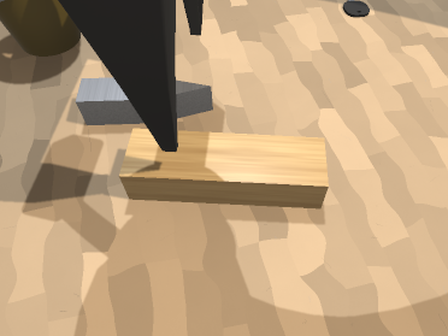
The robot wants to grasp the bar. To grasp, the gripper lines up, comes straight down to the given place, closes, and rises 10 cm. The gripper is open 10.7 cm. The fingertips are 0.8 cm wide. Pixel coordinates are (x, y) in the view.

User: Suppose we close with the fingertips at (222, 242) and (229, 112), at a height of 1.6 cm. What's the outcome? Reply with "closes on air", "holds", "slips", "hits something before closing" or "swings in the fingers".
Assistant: holds
